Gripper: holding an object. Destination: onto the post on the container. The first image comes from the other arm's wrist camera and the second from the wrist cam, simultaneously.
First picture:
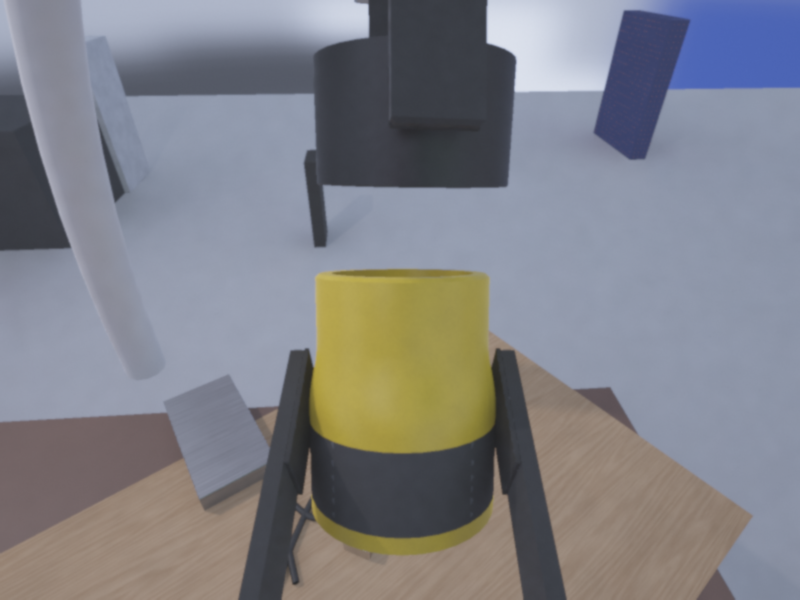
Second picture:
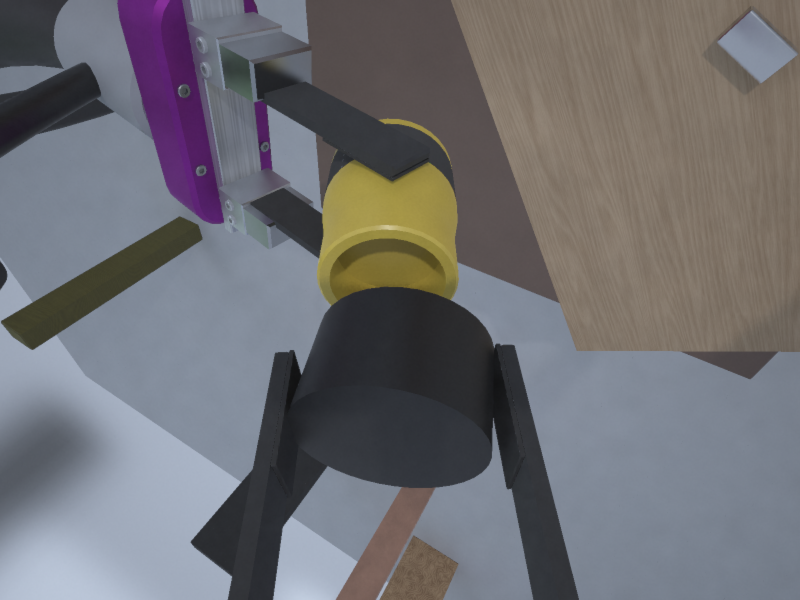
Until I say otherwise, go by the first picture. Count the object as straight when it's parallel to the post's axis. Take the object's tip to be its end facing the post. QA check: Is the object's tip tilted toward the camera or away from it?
The tip is tilted 9° away from the camera.
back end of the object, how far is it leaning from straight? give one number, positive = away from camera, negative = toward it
-9°
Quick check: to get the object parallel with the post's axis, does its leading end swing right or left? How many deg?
Right, 1 deg
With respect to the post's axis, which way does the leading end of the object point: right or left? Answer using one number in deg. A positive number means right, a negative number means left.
-1
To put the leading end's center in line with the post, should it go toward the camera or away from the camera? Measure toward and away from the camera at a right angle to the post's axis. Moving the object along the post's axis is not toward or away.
Toward
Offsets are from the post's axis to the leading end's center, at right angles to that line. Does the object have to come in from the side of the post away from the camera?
Yes
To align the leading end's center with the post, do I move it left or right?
Left
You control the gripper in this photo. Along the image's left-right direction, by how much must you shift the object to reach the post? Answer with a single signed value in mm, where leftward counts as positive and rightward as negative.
+2.5 mm
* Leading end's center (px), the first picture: x=412, y=185
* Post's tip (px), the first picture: x=402, y=272
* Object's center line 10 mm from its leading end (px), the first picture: x=413, y=144
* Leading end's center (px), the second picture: x=405, y=348
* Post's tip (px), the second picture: x=387, y=283
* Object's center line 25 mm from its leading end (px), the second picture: x=390, y=430
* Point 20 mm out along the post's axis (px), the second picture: x=386, y=334
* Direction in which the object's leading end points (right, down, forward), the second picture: [0.15, -0.71, 0.68]
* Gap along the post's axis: 22.4 mm
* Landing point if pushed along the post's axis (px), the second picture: x=405, y=291
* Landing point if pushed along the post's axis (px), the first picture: x=412, y=271
